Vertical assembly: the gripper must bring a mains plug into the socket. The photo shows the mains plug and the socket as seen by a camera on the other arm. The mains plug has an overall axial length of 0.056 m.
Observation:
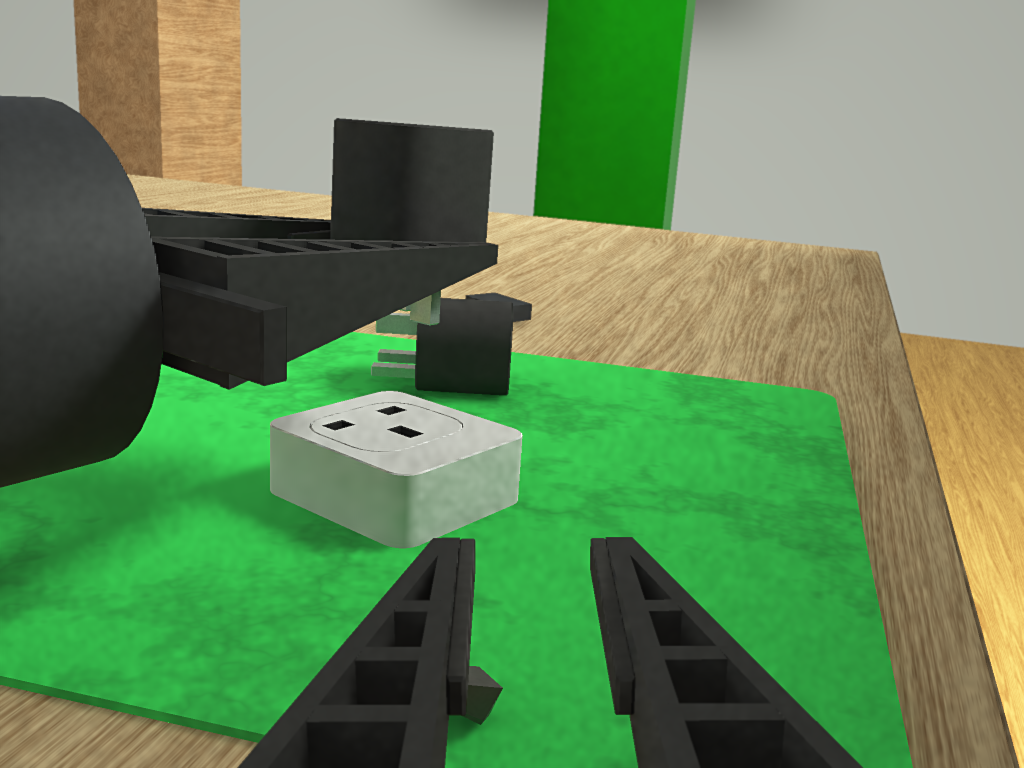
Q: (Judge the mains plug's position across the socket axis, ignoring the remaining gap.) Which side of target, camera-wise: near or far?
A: Far.
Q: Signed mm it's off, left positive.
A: -4.4 mm
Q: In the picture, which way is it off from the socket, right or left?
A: right
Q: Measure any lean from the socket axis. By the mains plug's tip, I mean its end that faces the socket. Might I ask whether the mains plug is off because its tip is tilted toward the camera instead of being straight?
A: Yes
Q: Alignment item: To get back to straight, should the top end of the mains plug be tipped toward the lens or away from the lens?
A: The top end should be tipped 2° toward the lens.
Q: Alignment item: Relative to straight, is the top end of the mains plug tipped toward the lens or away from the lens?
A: The top end is tipped 2° away from the lens.
